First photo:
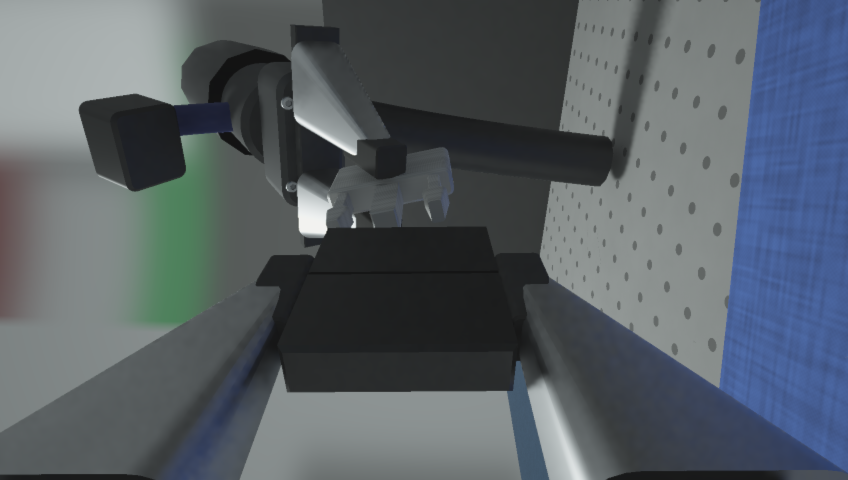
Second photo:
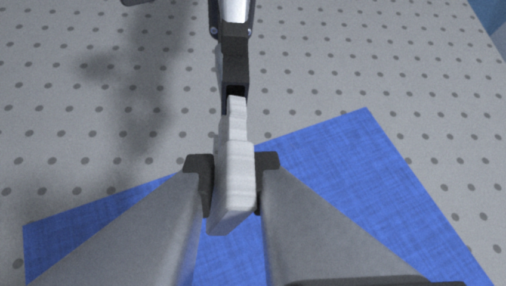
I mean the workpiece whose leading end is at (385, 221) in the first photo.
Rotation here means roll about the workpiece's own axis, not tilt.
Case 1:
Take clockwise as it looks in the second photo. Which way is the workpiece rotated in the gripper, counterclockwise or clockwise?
clockwise

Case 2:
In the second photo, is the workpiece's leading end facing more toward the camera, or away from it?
away

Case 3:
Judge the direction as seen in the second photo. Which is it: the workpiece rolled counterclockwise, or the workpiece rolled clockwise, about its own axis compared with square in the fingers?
clockwise

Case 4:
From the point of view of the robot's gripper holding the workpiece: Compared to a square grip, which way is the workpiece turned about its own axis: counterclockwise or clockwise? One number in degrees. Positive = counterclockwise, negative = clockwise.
-17
